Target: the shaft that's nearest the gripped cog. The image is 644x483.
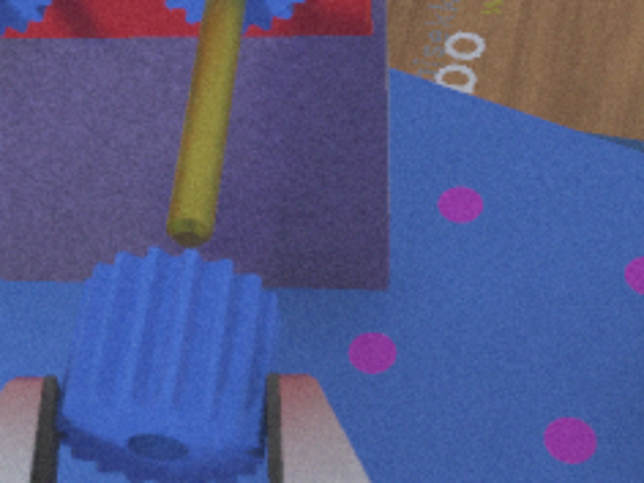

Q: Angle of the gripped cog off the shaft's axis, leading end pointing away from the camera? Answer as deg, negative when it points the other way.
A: -1
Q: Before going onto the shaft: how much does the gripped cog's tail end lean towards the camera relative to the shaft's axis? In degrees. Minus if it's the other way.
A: -1
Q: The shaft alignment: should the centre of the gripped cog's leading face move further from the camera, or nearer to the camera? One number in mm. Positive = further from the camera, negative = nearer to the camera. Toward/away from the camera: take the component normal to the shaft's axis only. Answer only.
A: 1
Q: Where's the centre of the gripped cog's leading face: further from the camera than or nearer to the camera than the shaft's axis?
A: Nearer
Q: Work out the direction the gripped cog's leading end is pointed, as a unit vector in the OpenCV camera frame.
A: [0.13, -0.84, 0.53]
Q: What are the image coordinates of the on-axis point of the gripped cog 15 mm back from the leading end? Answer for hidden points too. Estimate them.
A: x=159, y=440
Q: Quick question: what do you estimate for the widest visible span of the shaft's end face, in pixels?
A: 29 px
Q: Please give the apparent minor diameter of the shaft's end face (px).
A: 16 px
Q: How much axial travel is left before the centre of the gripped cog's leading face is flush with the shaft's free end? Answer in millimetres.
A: 8 mm
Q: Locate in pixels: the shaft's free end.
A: x=188, y=239
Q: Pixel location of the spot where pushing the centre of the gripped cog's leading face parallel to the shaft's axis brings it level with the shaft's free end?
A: x=193, y=233
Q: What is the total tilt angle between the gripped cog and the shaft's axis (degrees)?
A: 1°
